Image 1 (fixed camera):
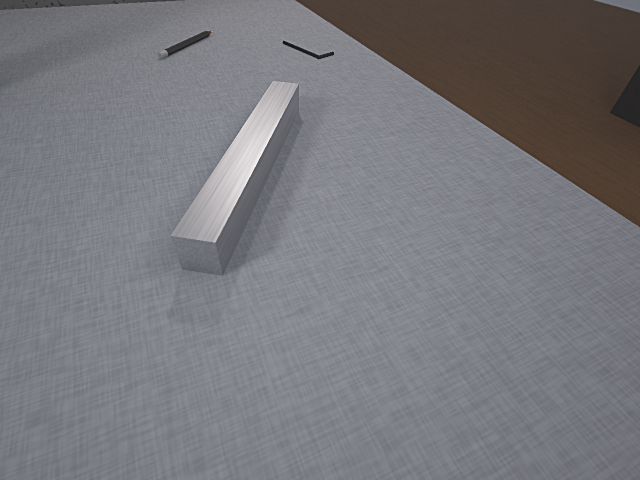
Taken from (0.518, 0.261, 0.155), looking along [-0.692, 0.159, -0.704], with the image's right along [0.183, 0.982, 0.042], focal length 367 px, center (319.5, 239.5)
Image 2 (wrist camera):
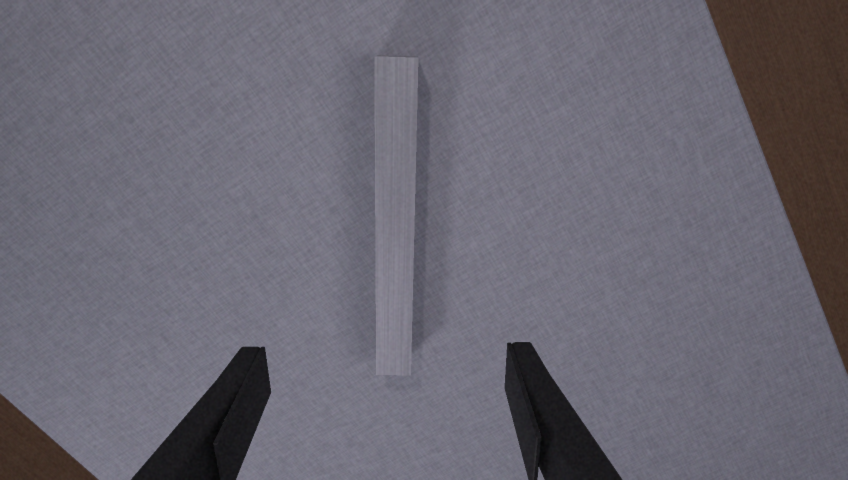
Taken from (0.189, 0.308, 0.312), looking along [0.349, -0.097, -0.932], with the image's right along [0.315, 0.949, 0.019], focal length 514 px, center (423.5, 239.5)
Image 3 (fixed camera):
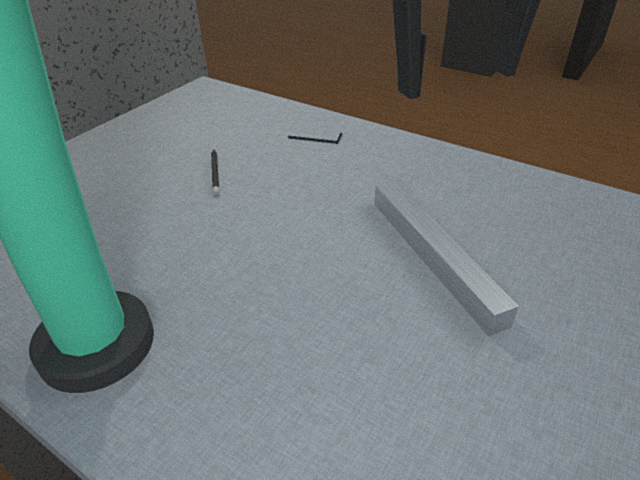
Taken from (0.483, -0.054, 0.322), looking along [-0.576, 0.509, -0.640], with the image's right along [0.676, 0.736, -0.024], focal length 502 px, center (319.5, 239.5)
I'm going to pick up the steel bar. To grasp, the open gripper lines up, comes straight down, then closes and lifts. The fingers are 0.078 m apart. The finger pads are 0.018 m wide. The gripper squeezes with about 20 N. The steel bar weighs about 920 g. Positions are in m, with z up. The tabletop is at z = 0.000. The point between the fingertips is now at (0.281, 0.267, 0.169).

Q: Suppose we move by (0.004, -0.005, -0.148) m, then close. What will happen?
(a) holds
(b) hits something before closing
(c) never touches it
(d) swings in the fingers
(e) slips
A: a

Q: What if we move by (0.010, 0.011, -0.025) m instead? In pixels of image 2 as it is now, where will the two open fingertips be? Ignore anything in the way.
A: (324, 342) and (530, 339)

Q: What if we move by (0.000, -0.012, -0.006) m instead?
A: (242, 367) and (470, 364)
